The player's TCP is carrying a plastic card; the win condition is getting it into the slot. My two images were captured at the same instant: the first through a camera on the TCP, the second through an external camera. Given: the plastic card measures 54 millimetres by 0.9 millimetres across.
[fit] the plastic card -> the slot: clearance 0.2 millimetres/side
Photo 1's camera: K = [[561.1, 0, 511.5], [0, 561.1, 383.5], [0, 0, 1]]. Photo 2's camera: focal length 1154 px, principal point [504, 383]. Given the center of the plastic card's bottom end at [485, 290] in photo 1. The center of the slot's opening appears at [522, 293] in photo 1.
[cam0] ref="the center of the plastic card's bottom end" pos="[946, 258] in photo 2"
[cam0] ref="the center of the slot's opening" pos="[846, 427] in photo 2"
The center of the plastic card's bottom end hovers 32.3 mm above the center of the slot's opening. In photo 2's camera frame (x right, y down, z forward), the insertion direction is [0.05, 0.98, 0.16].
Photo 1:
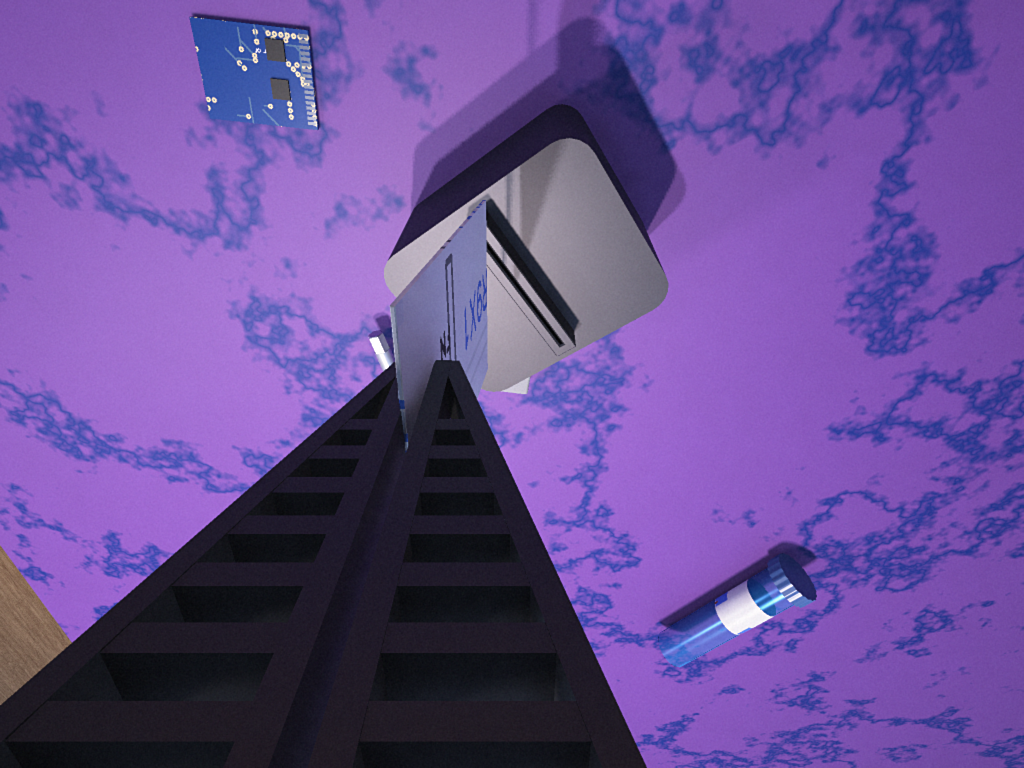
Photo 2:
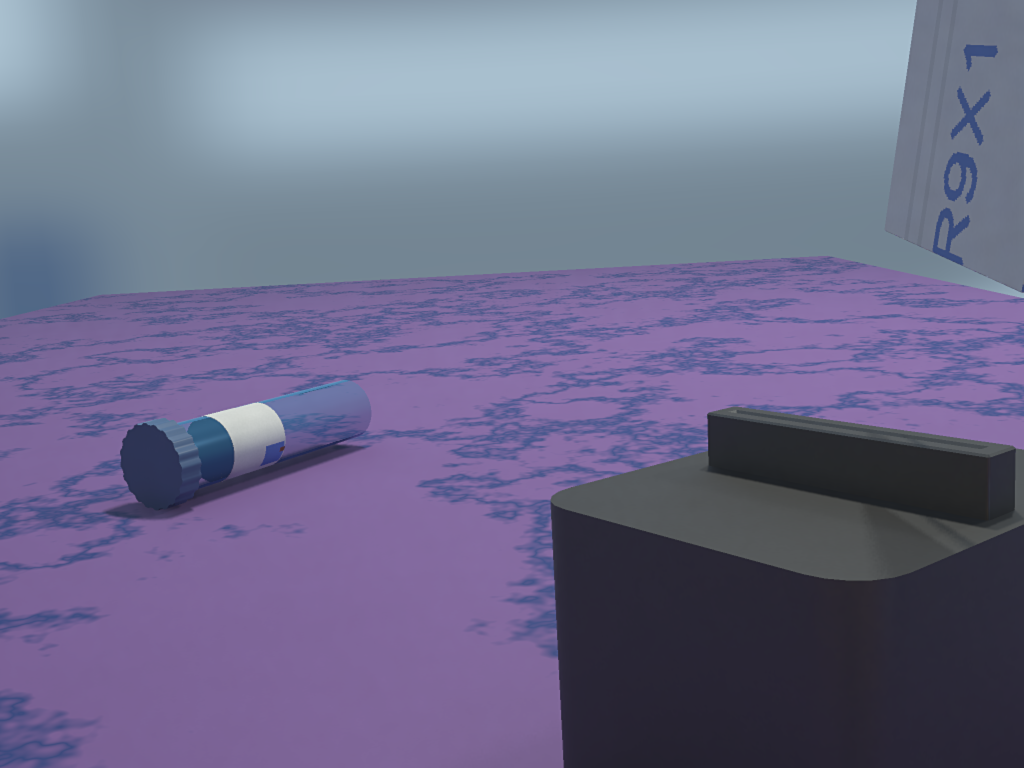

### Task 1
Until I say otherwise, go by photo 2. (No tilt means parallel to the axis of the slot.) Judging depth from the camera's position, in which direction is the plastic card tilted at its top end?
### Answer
Toward the camera's position

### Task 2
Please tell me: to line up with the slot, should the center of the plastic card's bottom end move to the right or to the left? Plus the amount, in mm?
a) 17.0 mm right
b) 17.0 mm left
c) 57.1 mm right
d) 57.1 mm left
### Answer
b

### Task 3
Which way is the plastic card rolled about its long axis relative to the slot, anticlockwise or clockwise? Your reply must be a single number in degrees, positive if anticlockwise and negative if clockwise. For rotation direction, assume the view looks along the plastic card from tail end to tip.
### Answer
-35

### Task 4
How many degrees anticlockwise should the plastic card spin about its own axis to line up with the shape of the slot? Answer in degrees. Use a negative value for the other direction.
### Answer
35

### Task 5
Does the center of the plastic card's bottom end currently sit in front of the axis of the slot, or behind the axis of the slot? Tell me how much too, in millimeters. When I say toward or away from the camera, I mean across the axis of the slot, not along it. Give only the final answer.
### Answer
In front, 12.2 mm

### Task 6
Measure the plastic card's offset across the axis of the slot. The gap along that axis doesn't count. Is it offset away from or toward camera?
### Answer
Toward

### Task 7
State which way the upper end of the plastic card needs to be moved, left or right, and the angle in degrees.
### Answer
Left, 8 degrees

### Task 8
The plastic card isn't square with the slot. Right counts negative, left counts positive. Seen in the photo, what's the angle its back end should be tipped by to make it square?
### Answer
8°
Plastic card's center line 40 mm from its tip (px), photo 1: [459, 344]
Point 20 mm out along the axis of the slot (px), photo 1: [522, 320]
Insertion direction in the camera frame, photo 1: [0.03, -0.60, 0.80]
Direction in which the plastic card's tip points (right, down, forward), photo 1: [0.12, -0.47, 0.87]
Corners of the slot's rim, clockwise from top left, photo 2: [736, 412], [740, 411], [977, 445], [973, 447]
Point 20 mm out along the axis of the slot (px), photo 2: [845, 322]
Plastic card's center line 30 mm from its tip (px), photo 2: [975, 75]
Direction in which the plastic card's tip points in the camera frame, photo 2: [-0.04, 0.95, 0.29]
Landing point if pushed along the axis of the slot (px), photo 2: [944, 443]
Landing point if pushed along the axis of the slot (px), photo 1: [491, 248]
